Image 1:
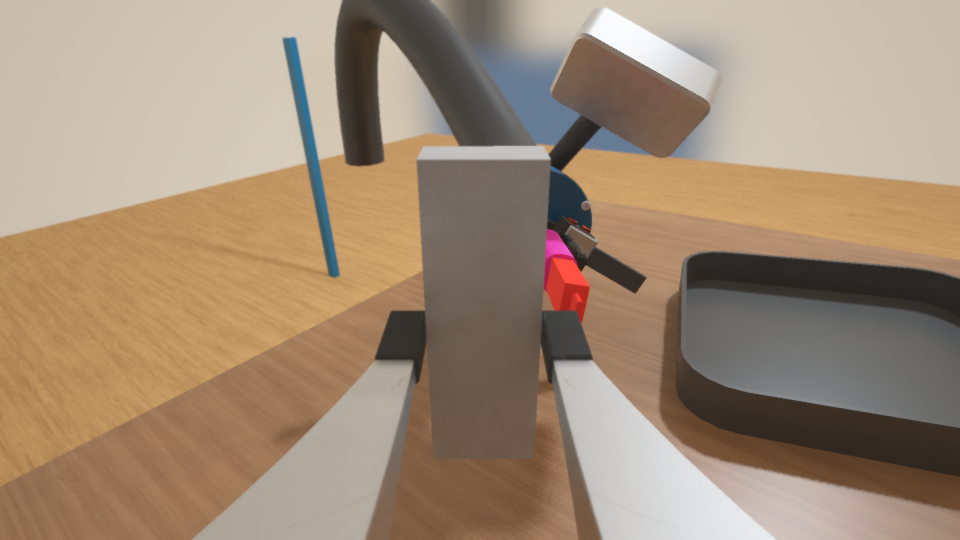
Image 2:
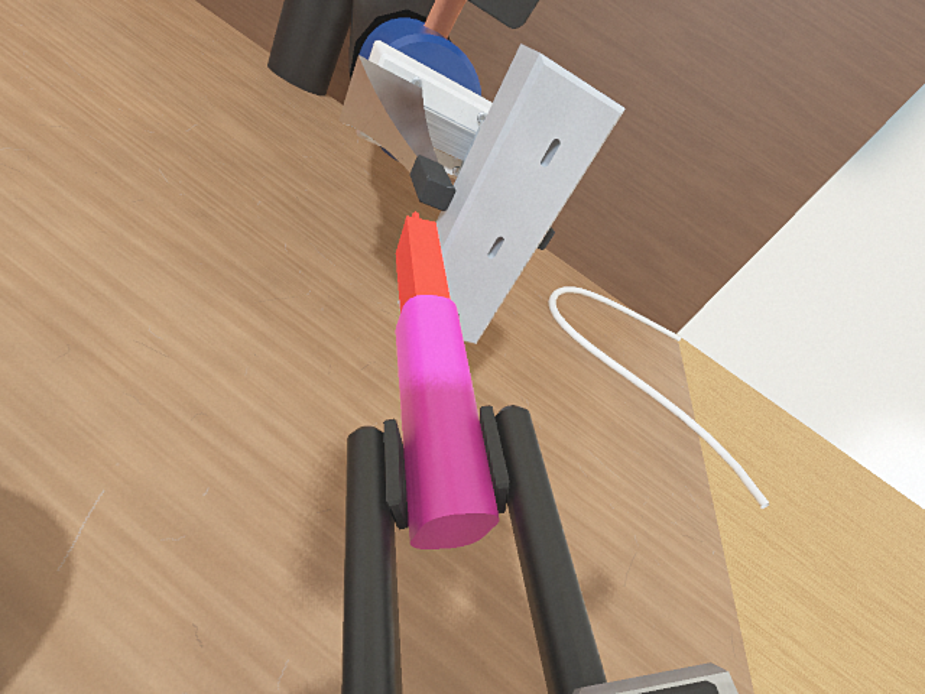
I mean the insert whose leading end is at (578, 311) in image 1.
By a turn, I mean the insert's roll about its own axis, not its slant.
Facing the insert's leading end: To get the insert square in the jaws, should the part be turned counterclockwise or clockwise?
Clockwise
